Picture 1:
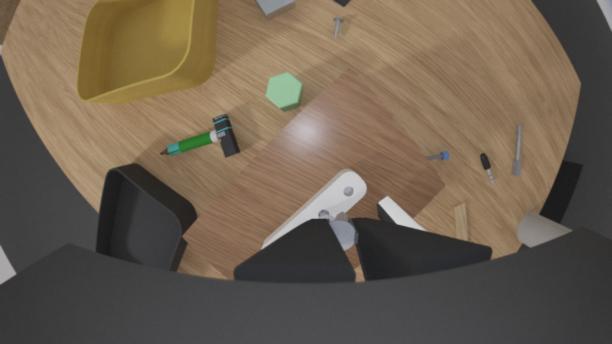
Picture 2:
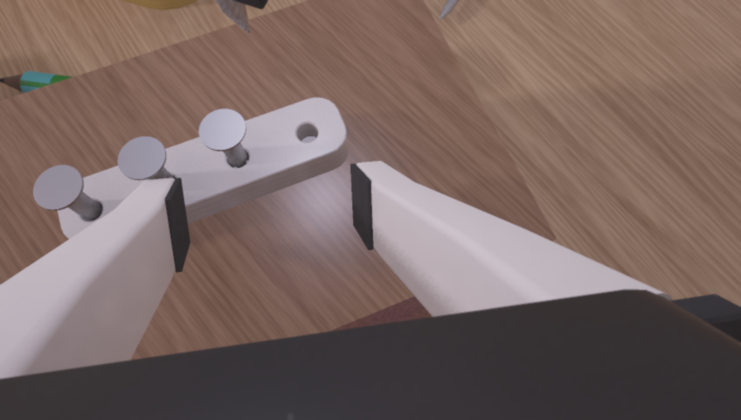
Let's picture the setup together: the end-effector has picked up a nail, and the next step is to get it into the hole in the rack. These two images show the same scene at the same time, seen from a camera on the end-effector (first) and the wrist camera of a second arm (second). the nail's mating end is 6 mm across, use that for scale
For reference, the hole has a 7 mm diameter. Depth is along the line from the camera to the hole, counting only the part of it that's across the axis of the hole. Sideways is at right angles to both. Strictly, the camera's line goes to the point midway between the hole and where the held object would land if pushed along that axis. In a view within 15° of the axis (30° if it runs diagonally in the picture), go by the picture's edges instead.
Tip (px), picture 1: [342, 212]
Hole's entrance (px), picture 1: [349, 191]
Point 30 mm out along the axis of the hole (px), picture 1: [358, 205]
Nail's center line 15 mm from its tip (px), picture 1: [340, 224]
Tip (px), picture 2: [248, 31]
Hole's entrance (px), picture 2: [307, 132]
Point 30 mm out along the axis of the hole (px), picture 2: [293, 77]
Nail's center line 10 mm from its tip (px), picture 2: [231, 1]
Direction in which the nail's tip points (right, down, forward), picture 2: [0.20, 0.42, 0.89]
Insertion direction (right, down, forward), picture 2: [0.01, 0.36, 0.93]
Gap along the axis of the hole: 42 mm
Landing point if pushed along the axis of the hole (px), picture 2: [277, 118]
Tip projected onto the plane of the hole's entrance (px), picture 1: [333, 190]
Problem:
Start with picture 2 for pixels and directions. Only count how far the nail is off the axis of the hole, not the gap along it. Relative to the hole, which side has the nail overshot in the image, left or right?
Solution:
Left
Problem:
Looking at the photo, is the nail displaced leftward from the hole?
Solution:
Yes
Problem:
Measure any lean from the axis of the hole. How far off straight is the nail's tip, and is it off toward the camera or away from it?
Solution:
7°, toward the camera
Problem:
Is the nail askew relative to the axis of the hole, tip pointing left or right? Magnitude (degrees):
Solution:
9° right
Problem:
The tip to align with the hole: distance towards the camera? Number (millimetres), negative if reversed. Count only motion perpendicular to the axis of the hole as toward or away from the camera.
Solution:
8
